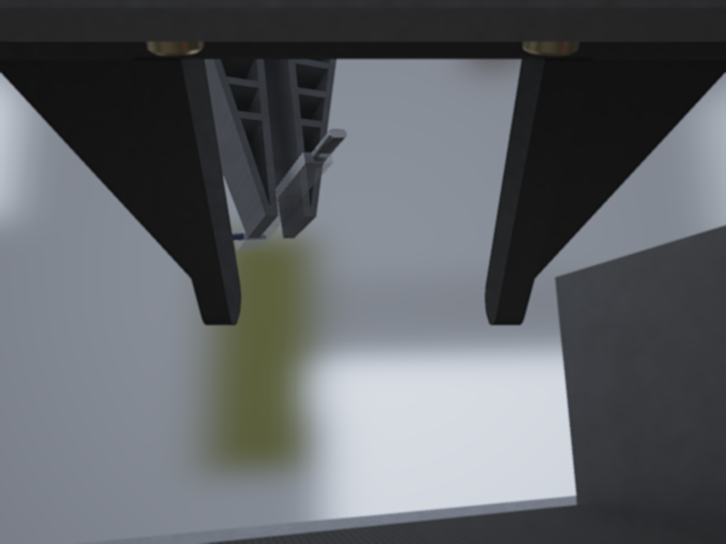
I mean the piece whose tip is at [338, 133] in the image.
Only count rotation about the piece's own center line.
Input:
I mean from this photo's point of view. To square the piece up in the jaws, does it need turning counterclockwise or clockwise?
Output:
clockwise
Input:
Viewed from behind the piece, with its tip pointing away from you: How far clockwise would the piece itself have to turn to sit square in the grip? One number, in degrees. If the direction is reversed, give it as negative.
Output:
-6
